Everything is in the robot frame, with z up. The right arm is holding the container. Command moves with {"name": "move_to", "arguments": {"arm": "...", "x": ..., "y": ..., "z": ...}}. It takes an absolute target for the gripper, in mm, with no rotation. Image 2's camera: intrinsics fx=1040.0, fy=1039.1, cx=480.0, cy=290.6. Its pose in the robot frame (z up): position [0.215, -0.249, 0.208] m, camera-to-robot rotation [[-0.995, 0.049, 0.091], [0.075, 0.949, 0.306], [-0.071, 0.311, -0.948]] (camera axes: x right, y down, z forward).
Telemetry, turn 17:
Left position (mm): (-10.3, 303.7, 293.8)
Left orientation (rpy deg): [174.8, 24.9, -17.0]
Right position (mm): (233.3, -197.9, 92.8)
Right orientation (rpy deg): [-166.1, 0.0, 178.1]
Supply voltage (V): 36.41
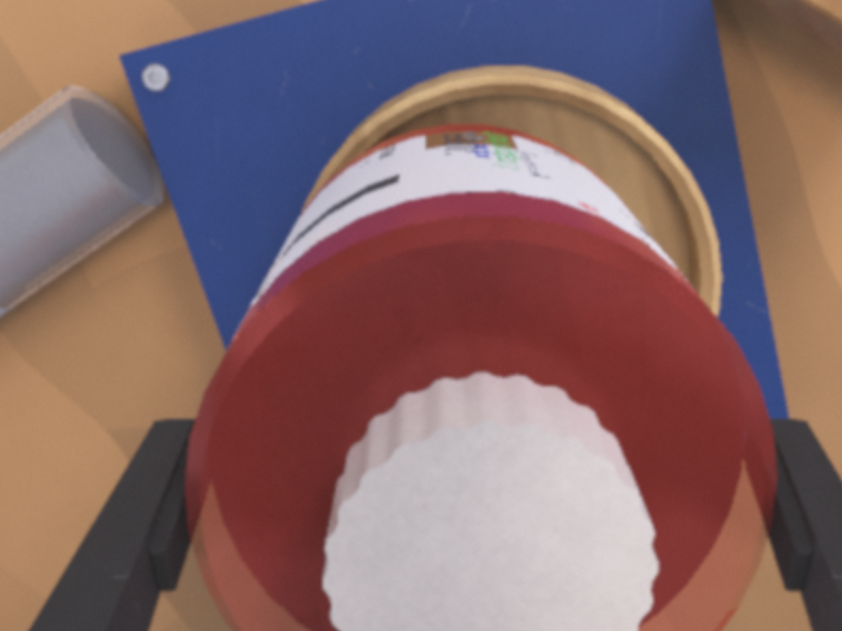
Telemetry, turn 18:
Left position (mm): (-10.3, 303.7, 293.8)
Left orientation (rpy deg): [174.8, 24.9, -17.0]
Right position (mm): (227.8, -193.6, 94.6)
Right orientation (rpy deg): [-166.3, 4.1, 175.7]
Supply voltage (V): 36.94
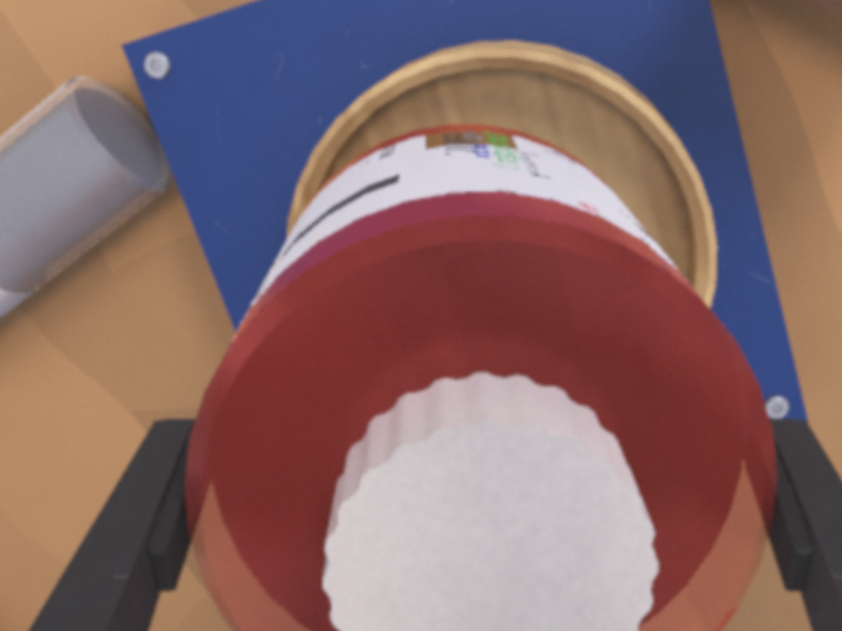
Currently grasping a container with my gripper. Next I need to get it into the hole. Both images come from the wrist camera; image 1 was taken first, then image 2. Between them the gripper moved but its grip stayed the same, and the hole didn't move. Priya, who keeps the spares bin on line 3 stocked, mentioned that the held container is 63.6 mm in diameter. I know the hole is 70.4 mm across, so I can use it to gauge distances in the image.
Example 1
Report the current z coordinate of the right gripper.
94.6
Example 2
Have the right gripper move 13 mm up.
{"name": "move_to", "arguments": {"arm": "right", "x": 227.8, "y": -193.6, "z": 107.6}}
